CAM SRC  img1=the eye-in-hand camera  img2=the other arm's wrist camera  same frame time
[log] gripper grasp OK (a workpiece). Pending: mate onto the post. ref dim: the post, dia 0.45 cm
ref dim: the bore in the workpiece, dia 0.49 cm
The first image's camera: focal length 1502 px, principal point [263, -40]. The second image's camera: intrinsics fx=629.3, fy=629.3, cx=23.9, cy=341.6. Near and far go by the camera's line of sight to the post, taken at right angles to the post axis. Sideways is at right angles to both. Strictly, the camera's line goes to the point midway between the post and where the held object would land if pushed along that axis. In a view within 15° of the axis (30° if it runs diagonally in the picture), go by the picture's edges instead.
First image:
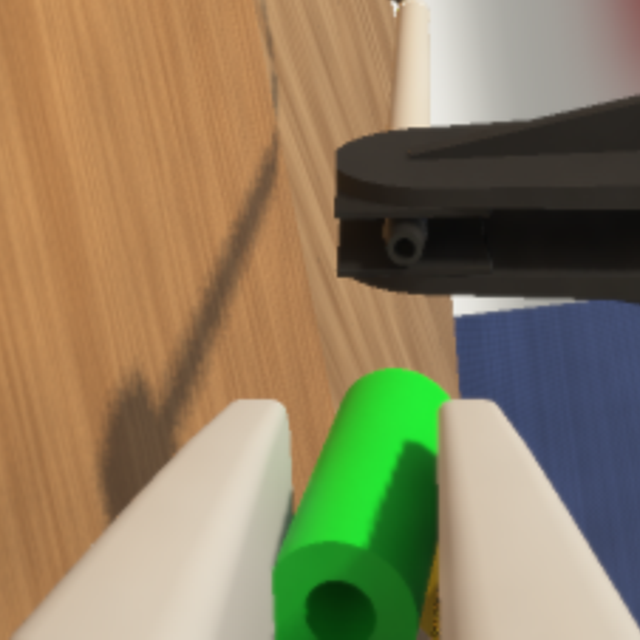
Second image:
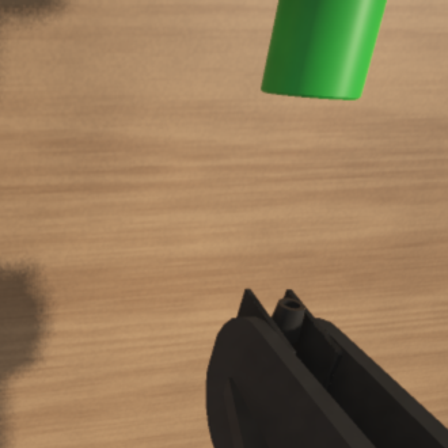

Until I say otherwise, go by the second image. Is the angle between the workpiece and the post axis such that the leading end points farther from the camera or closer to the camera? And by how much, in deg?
7 degrees closer

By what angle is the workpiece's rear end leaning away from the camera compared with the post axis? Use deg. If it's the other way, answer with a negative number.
7

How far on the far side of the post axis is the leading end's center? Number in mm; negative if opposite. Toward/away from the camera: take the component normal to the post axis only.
-3

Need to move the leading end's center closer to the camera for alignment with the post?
No

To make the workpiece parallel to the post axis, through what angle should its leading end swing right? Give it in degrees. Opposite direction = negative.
-3

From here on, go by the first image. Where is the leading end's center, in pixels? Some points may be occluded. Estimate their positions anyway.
[399, 425]

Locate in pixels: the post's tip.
[404, 248]

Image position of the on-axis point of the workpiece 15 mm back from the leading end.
[370, 518]

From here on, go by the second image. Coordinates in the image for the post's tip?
[291, 304]

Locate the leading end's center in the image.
[308, 95]

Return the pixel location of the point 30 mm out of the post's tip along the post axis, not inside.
[372, 60]

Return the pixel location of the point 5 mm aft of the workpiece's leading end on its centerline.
[320, 45]

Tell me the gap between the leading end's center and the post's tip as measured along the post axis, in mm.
26

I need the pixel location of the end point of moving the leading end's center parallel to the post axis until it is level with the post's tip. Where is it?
[249, 302]

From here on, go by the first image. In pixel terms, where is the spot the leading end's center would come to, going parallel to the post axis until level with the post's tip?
[403, 304]
